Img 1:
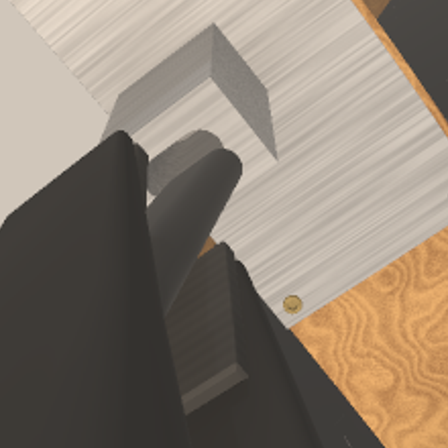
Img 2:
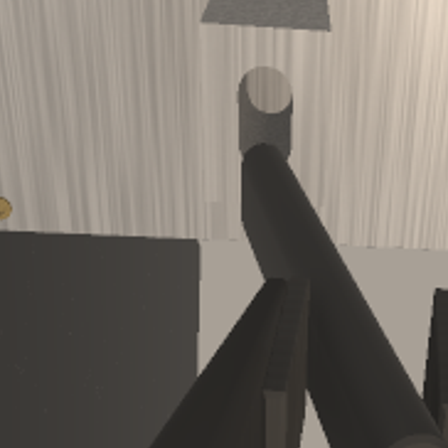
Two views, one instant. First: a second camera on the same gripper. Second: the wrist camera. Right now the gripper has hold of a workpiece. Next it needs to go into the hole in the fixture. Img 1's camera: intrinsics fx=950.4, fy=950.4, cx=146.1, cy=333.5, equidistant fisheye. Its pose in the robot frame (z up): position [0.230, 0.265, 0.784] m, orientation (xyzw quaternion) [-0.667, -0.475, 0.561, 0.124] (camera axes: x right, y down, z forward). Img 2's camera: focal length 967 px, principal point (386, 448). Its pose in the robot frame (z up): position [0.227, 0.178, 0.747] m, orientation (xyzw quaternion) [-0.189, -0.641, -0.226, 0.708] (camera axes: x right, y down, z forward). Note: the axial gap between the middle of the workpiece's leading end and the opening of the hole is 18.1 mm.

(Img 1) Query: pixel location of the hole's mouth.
(182, 165)
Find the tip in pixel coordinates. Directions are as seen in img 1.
(203, 181)
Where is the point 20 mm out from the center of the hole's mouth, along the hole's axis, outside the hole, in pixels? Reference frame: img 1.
(177, 205)
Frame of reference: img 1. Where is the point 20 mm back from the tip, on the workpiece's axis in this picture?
(183, 209)
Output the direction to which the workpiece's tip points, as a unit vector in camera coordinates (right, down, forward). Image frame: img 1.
[0.20, -0.35, 0.92]
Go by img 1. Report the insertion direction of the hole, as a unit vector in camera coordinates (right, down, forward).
[0.08, -0.49, 0.87]
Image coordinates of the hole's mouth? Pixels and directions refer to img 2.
(265, 120)
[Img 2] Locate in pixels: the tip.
(262, 190)
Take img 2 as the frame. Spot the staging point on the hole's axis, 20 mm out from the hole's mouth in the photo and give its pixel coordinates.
(261, 159)
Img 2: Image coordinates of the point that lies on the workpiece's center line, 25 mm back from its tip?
(294, 258)
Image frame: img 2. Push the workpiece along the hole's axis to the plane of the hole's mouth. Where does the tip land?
(266, 153)
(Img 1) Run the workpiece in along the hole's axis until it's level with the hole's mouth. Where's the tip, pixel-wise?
(205, 147)
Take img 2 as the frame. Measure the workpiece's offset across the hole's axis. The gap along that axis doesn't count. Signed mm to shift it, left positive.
0.7 mm
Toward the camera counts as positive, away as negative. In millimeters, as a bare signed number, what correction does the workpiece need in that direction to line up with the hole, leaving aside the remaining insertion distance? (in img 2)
5.4
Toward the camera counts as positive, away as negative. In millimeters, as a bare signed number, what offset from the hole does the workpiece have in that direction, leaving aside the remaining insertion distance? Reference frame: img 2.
-5.4
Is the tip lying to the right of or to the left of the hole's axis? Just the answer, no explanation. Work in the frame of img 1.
right
